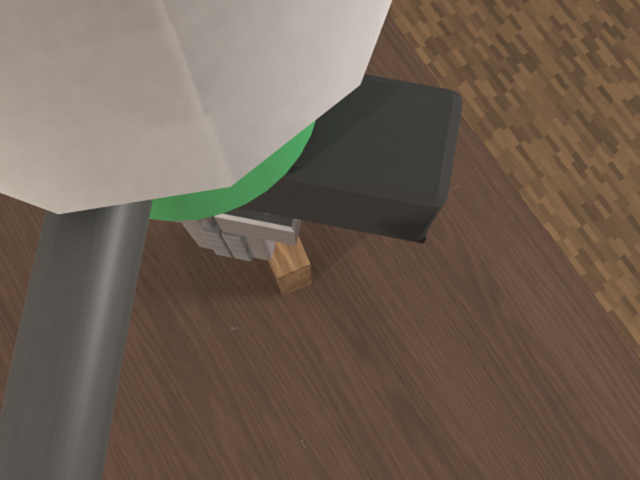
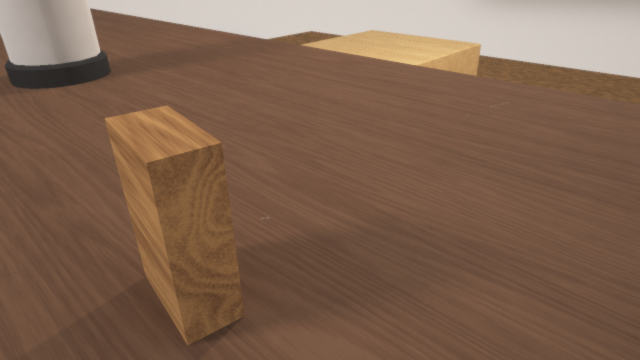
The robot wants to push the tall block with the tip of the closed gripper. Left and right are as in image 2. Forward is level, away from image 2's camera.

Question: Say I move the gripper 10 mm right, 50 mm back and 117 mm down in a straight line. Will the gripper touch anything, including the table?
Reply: No
